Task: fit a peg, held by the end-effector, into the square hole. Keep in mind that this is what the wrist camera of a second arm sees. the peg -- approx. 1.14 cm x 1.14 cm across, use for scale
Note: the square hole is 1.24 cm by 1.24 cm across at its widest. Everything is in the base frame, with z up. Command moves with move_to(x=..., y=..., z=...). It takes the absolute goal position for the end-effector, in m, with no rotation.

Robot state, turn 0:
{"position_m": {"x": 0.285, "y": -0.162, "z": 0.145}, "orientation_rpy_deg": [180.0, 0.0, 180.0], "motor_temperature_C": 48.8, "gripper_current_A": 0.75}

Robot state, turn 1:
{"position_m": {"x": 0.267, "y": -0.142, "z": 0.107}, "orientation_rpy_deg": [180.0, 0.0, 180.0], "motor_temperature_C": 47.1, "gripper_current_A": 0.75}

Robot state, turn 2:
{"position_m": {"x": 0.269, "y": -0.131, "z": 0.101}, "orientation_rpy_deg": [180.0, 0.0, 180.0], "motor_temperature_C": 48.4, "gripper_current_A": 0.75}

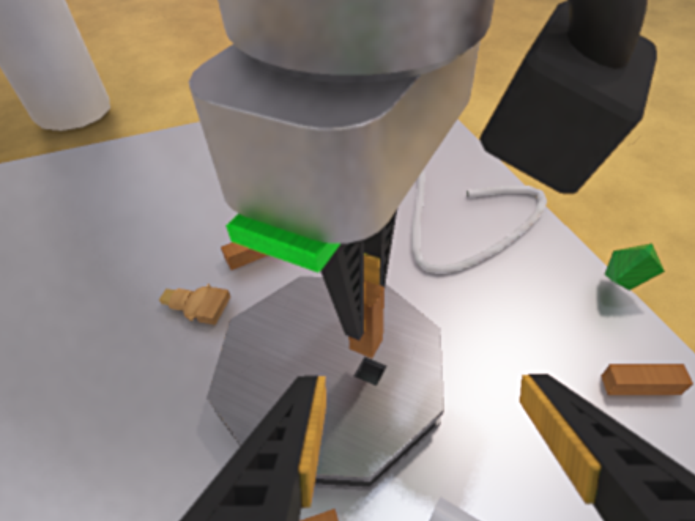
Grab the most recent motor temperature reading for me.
48.4 C
